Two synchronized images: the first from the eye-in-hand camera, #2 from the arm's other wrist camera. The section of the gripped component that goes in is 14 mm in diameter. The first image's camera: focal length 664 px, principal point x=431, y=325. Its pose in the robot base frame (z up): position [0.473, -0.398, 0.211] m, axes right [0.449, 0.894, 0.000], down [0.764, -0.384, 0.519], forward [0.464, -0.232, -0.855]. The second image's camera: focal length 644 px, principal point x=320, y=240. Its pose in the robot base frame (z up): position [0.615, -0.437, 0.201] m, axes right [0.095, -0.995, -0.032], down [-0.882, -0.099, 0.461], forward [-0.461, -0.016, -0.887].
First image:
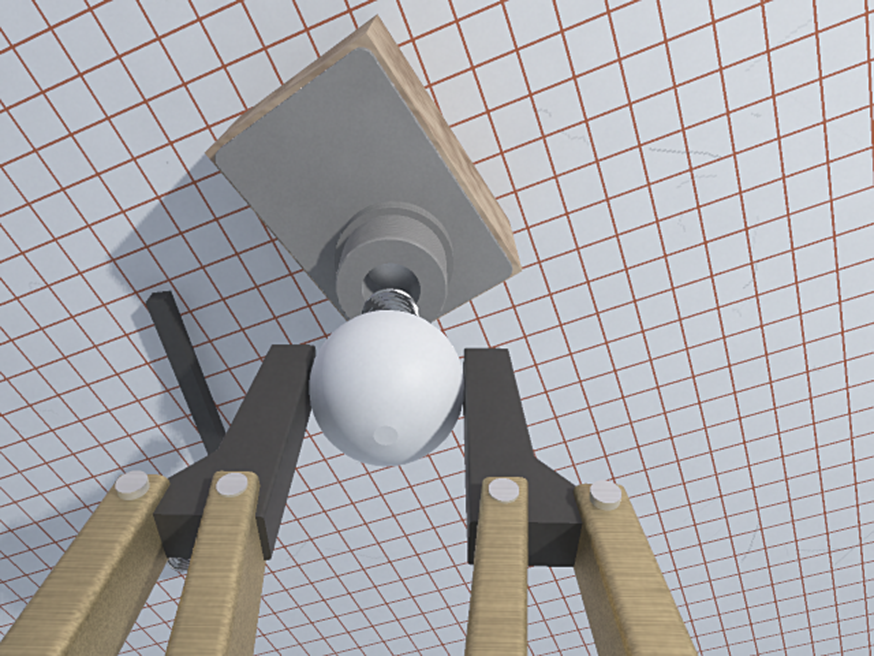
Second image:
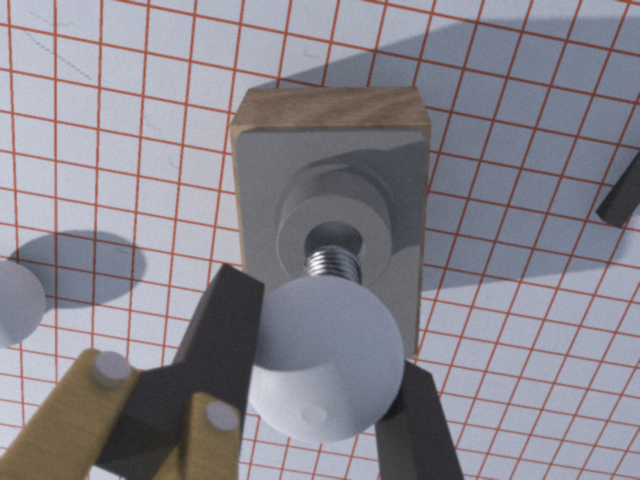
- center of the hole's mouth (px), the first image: x=391, y=289
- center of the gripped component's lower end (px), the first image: x=390, y=312
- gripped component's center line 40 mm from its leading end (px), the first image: x=386, y=411
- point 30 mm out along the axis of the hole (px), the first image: x=384, y=355
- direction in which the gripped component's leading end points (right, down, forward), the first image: [-0.04, -0.48, 0.88]
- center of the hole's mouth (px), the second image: x=334, y=248
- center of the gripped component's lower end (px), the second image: x=332, y=270
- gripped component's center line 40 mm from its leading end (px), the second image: x=317, y=386
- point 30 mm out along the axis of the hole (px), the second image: x=332, y=316
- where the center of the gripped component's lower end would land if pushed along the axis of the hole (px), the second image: x=333, y=247
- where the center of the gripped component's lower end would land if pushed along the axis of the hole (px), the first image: x=392, y=290
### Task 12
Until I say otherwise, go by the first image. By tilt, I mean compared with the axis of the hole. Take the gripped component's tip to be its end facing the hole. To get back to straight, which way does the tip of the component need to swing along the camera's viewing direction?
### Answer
Toward the camera
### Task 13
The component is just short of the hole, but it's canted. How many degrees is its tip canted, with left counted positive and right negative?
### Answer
+2°
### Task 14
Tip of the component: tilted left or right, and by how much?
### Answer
Left by 2°
